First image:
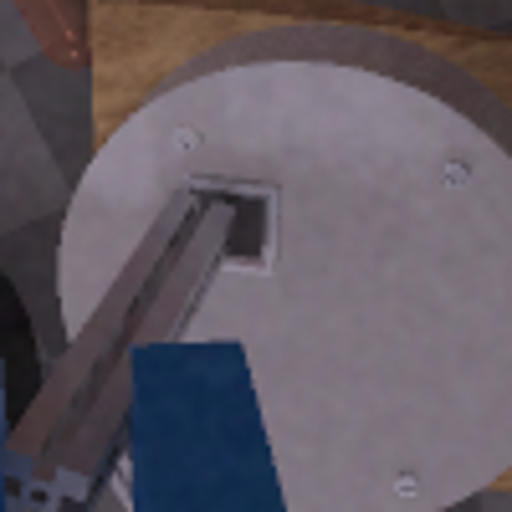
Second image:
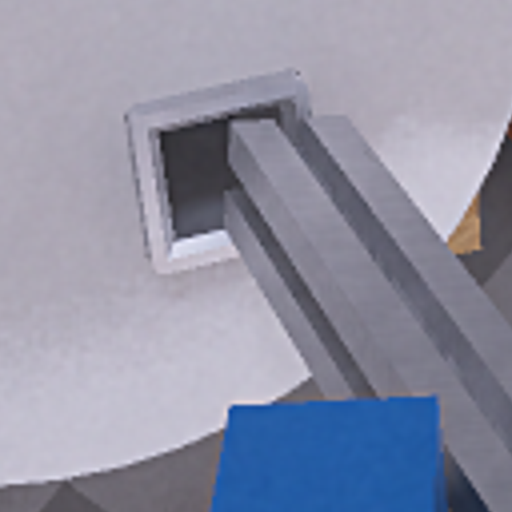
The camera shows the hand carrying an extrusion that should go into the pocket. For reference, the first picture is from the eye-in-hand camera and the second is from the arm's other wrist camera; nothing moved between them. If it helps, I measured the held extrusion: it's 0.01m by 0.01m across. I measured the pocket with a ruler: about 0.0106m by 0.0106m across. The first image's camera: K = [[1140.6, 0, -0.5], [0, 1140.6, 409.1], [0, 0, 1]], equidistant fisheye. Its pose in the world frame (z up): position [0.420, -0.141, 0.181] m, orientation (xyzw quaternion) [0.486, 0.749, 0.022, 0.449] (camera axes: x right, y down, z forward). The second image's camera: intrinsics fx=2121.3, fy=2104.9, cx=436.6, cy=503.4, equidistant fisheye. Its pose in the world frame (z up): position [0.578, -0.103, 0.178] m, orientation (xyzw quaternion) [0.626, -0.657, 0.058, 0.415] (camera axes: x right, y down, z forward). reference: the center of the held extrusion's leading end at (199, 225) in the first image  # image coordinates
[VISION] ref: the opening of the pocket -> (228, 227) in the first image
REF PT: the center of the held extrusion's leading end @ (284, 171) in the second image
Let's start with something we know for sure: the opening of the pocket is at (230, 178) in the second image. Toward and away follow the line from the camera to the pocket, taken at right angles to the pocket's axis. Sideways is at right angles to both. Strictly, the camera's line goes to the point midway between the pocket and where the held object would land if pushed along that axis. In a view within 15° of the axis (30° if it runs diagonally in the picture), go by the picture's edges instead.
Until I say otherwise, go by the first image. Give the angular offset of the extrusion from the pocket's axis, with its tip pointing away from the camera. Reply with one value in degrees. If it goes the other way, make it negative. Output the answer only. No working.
0
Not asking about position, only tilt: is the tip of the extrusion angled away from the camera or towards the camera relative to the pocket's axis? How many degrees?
0°
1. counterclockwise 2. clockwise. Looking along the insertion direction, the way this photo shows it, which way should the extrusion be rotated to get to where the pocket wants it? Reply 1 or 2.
1
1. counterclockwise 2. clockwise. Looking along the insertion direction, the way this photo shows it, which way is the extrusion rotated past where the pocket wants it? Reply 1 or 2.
2
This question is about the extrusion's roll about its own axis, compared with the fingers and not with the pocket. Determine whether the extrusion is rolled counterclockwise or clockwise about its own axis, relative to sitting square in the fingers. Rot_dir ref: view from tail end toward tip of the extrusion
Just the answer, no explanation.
clockwise
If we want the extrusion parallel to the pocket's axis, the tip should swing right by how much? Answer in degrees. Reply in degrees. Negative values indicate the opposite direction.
0
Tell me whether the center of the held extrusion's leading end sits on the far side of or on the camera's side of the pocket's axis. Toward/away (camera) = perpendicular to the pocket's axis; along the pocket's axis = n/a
far side
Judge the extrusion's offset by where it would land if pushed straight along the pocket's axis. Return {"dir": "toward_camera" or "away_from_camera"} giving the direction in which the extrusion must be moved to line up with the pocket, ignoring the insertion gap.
{"dir": "toward_camera"}
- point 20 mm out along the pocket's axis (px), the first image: (197, 286)
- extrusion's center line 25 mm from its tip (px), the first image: (155, 301)
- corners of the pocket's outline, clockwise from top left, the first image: (196, 192), (263, 201), (260, 262), (195, 252)
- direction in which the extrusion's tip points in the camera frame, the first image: [0.39, -0.55, 0.74]
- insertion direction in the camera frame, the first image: [0.39, -0.55, 0.74]
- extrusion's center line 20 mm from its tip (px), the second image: (359, 281)
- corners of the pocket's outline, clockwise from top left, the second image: (160, 137), (283, 109), (296, 218), (177, 247)
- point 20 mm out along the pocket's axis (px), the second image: (299, 288)
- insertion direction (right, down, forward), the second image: [-0.35, -0.55, 0.76]
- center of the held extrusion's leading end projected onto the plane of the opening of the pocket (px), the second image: (281, 167)
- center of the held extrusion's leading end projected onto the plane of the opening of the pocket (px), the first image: (201, 223)
